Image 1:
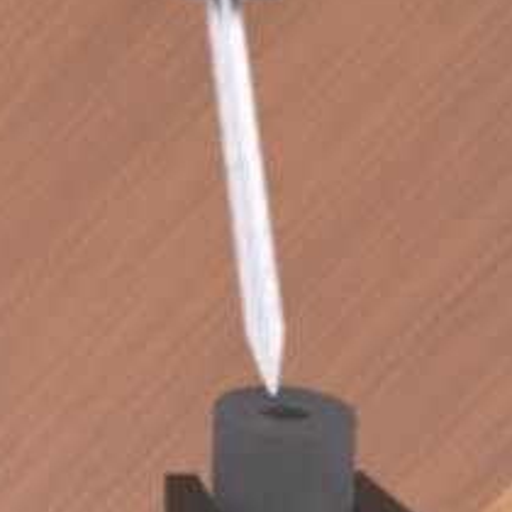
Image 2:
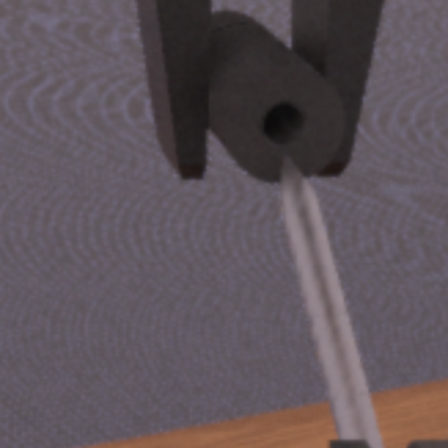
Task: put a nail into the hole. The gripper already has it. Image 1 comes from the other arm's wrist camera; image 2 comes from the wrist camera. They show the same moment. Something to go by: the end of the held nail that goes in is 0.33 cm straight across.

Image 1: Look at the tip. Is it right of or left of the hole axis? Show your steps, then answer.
Tip at (272, 393), hole at (284, 410)
Gap along the axis ≈ 0.3 mm
Pushed straight in, it lands at (272, 396)
Its miss has a component of 12.5 px left
Scale that way ≈ 12.71 px/mm
Offset = 12.5 / 12.71 = 1.0 mm
Answer: Left
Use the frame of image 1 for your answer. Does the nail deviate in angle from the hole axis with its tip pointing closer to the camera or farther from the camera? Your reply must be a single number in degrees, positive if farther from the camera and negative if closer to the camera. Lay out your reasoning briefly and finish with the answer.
If it were straight, the nail would be seen about 69° from end-on
It's seen about 101° from end-on
Its rear end leans 101 - 69 = 32° farther from the camera, so its tip points closer to the camera
Answer: -32
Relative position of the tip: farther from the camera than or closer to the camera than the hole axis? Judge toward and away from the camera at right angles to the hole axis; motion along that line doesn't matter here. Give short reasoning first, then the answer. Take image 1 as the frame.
Image 1: tip at (272, 393), hole at (284, 410)
Image 2: tip at (286, 156), hole at (284, 125)
Let g be the gap along the axis, d the offset away from image 1's camera, and s the offset to the right in image 1
s ≈ -1.0 mm
In image 1 it looks 1.2 mm out along the axis: 0.93 g + 0.36 d = 1.2
In image 2 it looks -1.9 mm across the axis (right is positive): -0.86 d - 0.51 s = -1.9
Solving: g = 0.2 mm, d = 2.8 mm
Answer: Farther
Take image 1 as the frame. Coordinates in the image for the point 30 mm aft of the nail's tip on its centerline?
(229, 59)
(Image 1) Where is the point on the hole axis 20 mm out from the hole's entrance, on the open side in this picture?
(294, 169)
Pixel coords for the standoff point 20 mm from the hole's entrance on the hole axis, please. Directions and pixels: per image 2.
(340, 183)
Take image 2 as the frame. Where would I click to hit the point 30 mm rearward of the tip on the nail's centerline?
(357, 431)
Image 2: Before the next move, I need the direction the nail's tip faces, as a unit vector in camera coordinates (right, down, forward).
[-0.06, -0.70, 0.71]
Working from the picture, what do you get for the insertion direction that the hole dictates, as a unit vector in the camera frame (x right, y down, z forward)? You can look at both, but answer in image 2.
[-0.04, -0.21, 0.98]
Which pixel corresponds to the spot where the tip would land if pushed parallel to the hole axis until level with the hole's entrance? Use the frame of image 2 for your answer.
(285, 156)
